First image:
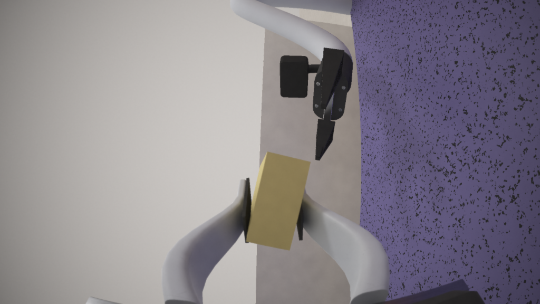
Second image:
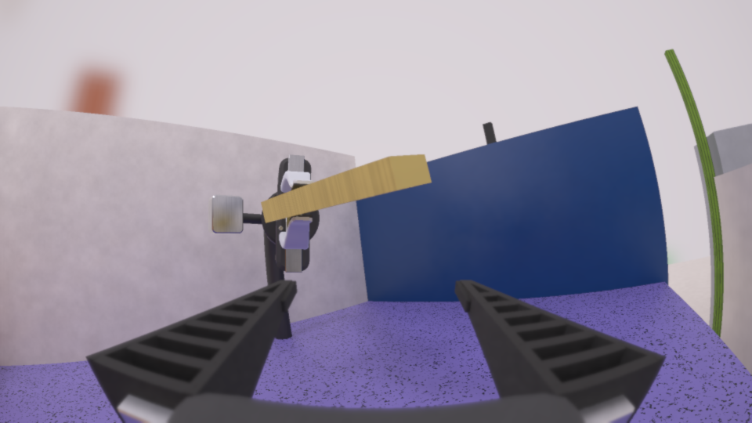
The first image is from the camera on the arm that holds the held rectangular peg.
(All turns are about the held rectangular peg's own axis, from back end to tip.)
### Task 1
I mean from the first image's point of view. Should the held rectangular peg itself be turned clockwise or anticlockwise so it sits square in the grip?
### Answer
anticlockwise
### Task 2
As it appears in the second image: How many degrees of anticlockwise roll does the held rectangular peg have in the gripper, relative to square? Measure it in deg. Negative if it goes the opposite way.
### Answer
16
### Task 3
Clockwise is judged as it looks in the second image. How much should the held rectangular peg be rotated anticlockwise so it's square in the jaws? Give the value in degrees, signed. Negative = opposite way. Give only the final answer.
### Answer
-16
